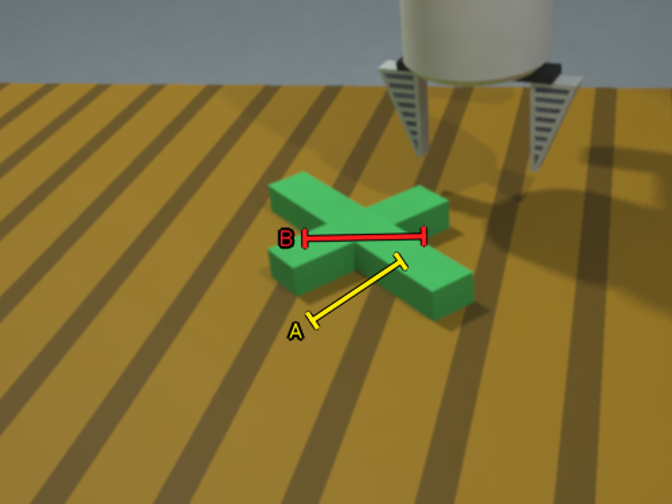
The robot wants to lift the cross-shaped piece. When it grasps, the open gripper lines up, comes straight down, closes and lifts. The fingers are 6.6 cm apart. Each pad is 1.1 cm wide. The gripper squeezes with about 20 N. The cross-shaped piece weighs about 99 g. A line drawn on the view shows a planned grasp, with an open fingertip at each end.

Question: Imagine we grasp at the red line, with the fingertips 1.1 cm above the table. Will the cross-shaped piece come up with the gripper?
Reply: Yes.
